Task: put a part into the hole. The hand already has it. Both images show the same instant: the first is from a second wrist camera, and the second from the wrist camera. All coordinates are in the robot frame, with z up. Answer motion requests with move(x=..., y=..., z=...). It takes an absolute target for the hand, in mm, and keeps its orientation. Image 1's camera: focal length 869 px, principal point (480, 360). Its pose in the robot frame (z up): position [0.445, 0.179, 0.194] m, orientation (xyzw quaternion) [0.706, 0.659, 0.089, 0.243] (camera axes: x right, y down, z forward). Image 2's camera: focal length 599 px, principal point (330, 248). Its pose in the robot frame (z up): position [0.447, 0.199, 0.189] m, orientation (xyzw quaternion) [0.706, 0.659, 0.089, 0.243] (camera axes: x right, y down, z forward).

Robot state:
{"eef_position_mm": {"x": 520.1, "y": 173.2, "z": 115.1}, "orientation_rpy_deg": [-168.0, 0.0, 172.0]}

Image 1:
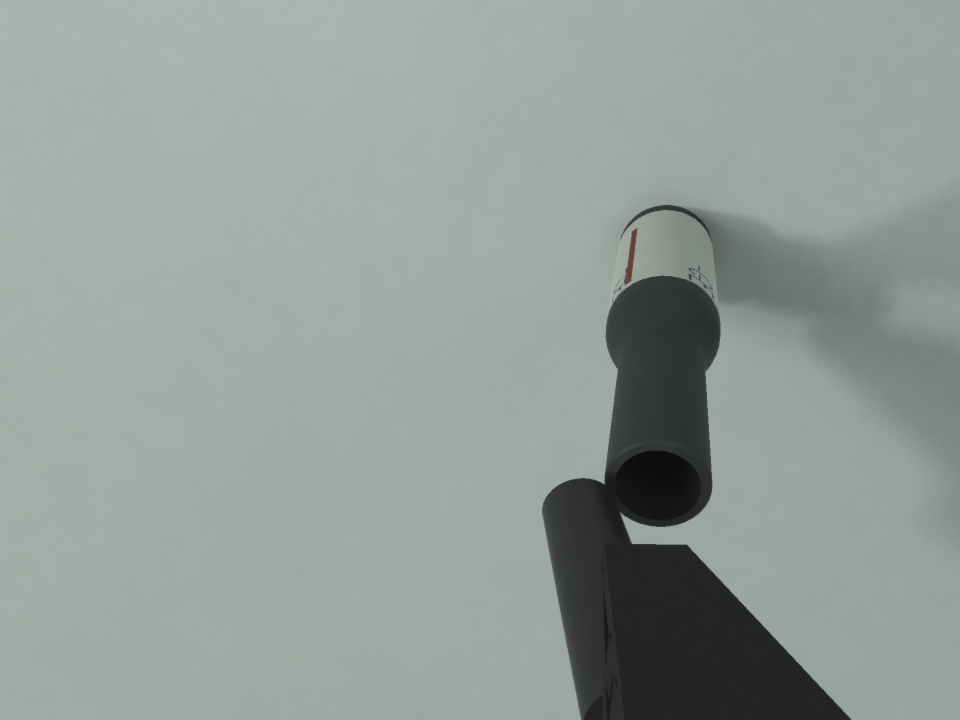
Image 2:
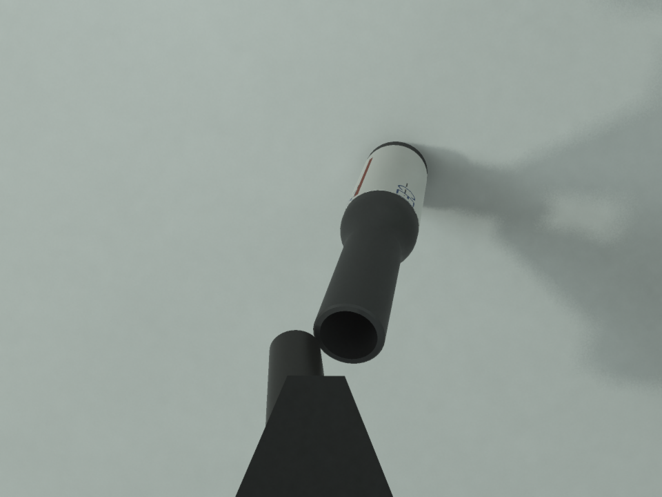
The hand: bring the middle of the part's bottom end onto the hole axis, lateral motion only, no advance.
move(x=518.0, y=184.0, z=115.1)
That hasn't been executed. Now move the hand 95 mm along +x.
move(x=615.1, y=173.2, z=115.1)
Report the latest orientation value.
[-168.0, 0.0, 172.0]
